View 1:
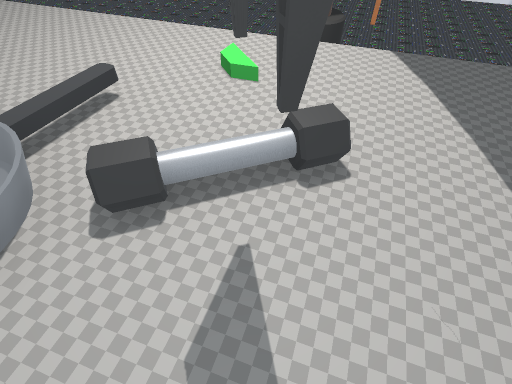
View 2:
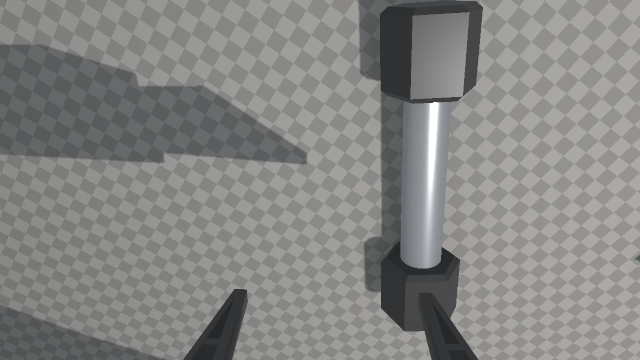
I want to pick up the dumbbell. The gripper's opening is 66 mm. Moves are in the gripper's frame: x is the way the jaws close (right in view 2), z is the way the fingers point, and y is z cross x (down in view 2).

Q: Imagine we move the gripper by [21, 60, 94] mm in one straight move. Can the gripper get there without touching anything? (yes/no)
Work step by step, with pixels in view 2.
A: Path of the gripper's tip: [332, 297] to [365, 273]
Height above the table: 108 mm to 14 mm
After 81 mm, a finger hits the dumbbell at [418, 282].
Answer: no

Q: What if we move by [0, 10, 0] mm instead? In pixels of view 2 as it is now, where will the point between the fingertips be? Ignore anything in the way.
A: [332, 316]

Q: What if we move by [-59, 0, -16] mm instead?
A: [166, 324]

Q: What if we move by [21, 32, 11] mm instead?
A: [380, 340]

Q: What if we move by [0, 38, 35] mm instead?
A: [332, 309]
